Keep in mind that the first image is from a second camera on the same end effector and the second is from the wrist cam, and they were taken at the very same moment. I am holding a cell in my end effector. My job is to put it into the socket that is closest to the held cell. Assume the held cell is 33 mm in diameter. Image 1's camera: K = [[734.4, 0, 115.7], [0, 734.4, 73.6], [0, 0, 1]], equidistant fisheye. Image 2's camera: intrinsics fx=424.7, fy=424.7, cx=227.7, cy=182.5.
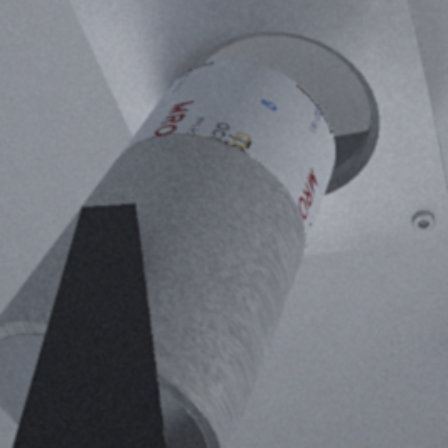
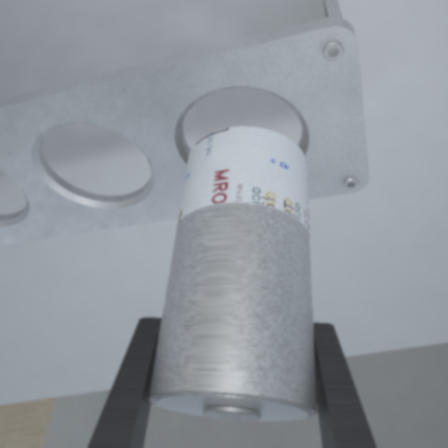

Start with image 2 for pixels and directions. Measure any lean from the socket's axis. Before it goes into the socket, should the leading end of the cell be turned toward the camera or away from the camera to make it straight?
away

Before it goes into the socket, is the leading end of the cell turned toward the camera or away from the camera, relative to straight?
toward

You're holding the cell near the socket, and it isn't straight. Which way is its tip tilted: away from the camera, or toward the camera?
toward

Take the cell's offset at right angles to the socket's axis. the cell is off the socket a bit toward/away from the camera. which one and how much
away, 5.3 mm

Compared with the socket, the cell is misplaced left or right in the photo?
Right
